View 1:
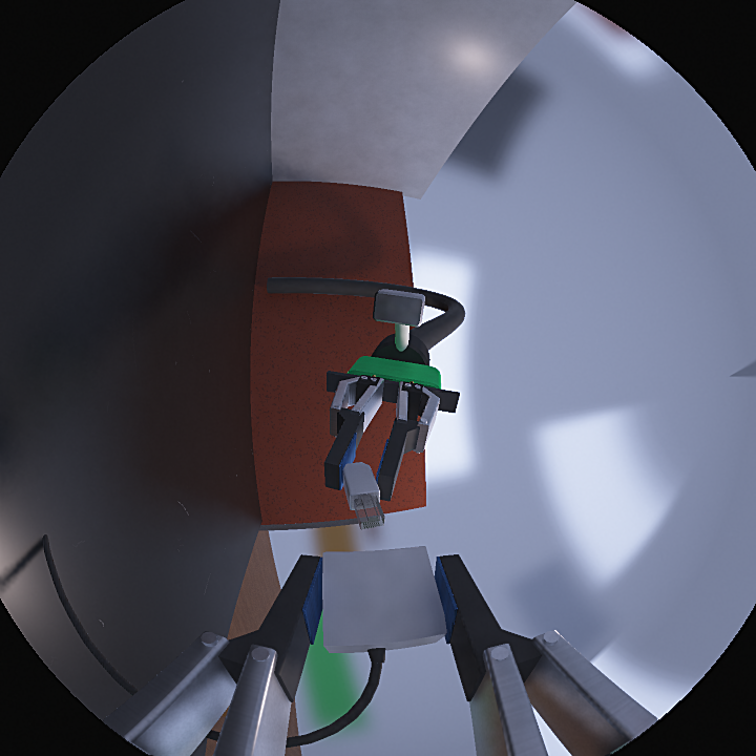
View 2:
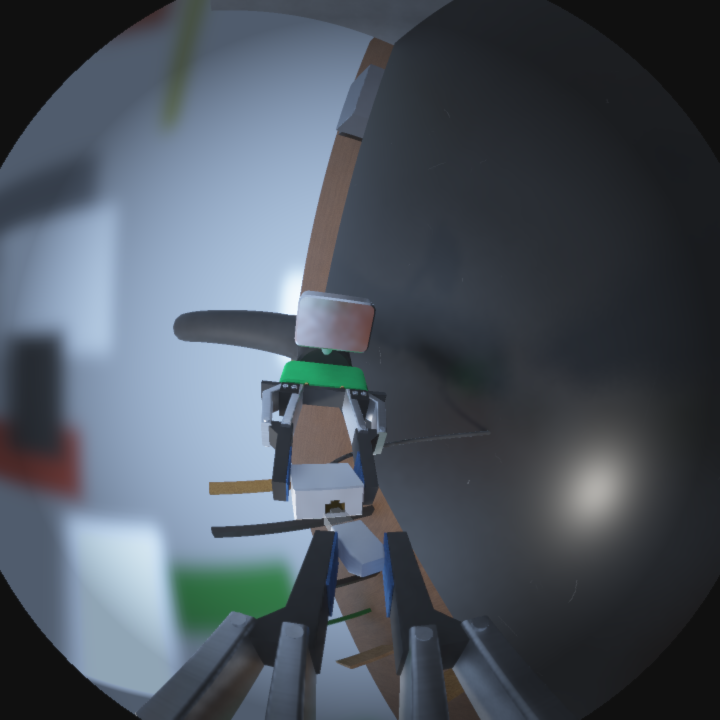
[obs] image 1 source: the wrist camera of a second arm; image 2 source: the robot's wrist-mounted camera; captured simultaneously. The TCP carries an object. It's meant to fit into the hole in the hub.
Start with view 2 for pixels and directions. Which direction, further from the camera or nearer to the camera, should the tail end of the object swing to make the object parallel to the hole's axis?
Nearer
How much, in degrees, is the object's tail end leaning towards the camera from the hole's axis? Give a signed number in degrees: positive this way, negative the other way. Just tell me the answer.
-5
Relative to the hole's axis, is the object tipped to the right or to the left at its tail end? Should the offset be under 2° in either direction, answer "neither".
Right
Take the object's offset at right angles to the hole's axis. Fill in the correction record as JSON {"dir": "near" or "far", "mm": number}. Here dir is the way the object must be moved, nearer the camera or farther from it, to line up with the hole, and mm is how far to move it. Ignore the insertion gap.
{"dir": "far", "mm": 7.3}
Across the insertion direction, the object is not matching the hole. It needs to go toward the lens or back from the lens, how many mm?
Back from the lens, 7.3 mm.
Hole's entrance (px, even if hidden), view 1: (366, 564)
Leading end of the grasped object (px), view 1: (372, 523)
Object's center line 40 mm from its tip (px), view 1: (354, 469)
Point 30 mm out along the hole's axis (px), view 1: (361, 513)
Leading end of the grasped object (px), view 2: (334, 516)
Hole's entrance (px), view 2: (335, 508)
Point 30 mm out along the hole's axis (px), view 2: (348, 537)
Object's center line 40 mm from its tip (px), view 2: (371, 565)
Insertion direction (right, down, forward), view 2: [-0.30, -0.01, 0.95]
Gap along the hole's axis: 18.4 mm
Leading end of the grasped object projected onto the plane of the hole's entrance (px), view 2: (327, 500)
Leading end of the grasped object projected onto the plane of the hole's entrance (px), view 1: (377, 557)
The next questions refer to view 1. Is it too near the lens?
Yes
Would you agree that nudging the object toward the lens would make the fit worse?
Yes
